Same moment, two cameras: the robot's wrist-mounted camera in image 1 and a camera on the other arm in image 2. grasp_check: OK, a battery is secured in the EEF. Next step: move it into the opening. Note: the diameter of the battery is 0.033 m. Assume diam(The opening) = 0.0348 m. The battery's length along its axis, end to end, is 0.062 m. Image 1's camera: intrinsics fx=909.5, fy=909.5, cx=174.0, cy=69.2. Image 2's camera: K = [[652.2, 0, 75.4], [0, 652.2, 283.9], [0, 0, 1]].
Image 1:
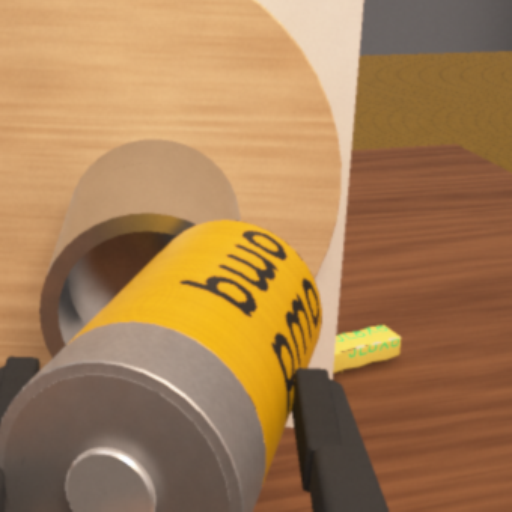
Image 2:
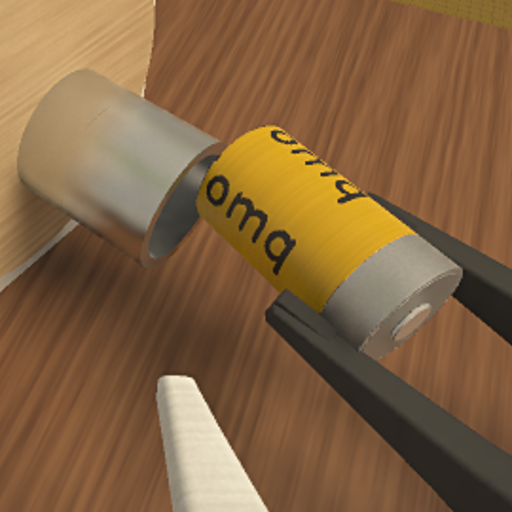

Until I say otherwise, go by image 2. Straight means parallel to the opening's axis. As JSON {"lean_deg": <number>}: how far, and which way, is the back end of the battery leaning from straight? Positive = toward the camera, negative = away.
{"lean_deg": 15}

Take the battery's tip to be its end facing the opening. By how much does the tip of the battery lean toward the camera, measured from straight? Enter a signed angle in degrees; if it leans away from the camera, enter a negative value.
-15°

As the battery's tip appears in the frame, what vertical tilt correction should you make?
Tip tilted down

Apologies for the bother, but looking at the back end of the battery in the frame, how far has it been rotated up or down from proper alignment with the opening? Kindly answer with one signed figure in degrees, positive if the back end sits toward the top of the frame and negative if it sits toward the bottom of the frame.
-10°

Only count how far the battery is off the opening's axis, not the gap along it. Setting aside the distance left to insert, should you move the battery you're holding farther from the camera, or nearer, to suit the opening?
Nearer

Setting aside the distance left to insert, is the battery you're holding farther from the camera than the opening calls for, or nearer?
Farther

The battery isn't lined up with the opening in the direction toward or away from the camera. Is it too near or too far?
Too far

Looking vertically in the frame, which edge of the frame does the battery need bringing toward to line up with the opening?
The bottom edge

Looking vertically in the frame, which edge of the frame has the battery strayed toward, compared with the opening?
The top edge

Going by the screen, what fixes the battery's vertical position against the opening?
Bring it lower
